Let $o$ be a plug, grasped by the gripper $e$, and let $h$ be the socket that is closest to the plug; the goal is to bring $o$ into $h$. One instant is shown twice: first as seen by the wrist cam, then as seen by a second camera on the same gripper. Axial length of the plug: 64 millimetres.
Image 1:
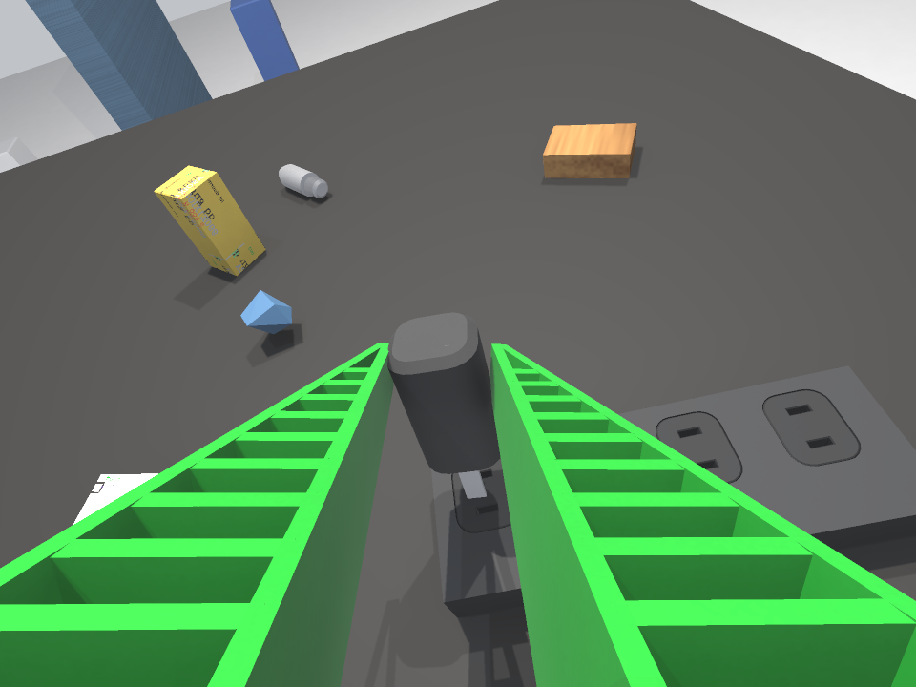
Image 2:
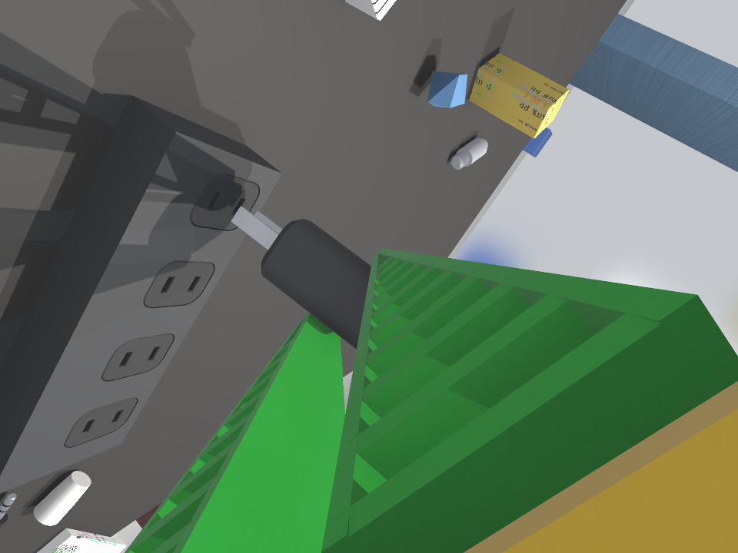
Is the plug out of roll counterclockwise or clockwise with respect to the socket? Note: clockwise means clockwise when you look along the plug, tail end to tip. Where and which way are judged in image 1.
Clockwise
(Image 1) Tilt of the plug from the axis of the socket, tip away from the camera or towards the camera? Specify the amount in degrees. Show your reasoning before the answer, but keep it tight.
If it were straight, the plug would be seen about 27° from end-on
It's seen about 37° from end-on
Its tail end leans 37 - 27 = 10° away from the camera, so its tip points towards the camera
Answer: Towards, 10°
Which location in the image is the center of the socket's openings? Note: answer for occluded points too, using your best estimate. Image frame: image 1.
[484, 491]
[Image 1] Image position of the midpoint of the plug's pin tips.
[477, 480]
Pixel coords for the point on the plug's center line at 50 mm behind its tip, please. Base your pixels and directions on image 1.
[442, 374]
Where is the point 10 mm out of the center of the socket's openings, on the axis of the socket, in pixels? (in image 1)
[479, 479]
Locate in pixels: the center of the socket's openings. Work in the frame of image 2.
[227, 204]
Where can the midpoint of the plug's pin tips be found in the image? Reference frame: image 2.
[244, 215]
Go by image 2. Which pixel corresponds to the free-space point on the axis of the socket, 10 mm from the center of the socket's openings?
[245, 219]
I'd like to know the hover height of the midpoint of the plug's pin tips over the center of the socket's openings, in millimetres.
8.7 mm
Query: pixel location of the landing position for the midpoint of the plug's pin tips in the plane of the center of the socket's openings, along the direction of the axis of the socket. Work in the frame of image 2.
[229, 202]
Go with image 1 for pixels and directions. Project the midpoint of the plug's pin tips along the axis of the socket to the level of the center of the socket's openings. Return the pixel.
[481, 490]
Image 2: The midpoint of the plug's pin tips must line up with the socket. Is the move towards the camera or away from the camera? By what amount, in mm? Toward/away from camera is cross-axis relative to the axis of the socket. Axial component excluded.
Towards, 0.2 mm
